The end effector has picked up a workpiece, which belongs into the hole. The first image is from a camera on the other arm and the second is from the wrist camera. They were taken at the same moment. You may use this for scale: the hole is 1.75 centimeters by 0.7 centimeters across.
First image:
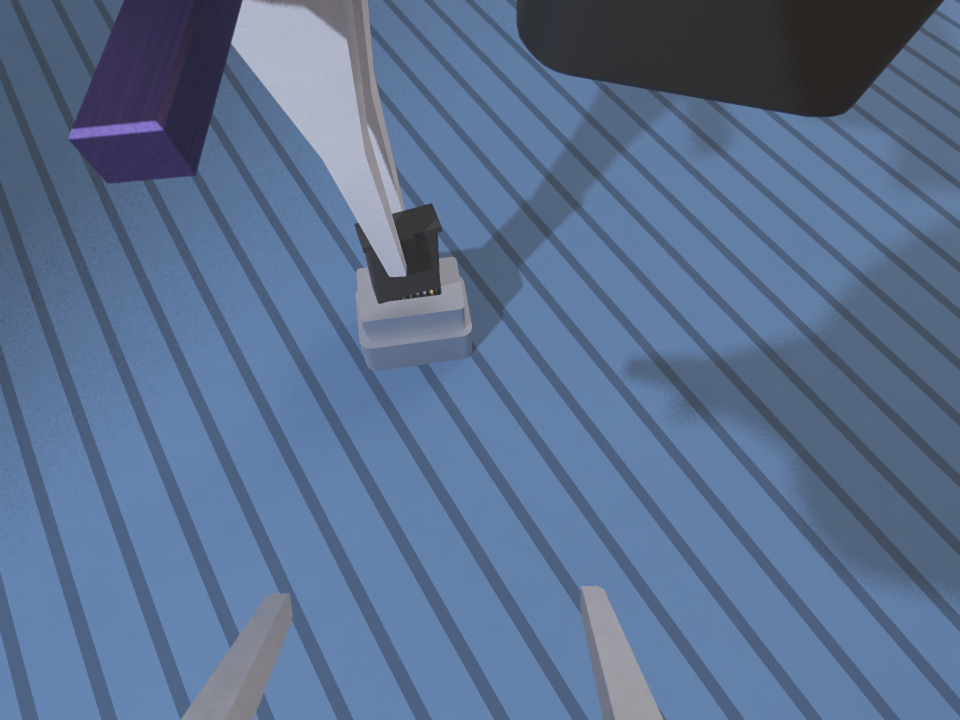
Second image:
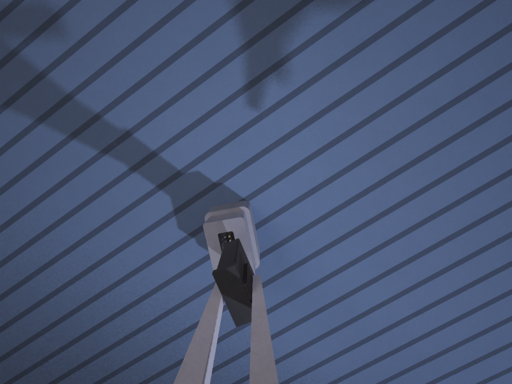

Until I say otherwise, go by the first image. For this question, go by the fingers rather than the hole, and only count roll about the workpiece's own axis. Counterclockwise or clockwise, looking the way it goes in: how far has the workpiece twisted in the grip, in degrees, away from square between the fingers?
counterclockwise, 20 degrees

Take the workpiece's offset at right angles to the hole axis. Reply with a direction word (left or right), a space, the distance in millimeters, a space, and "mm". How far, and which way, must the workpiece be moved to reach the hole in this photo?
right 0.8 mm

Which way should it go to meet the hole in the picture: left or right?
Right

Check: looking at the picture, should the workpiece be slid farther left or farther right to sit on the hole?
Farther right

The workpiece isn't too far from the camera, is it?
No, it isn't.

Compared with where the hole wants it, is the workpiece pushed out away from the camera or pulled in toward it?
Pulled in

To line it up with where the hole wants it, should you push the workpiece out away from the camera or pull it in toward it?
Push out

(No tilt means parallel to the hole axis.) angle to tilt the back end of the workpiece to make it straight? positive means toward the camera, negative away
-3°

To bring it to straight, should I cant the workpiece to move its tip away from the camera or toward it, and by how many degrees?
Tip toward the camera, 3°

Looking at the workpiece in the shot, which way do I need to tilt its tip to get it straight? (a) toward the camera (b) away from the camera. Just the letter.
a

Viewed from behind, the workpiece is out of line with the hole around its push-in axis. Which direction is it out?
Counterclockwise

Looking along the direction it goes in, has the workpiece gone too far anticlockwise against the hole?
Yes
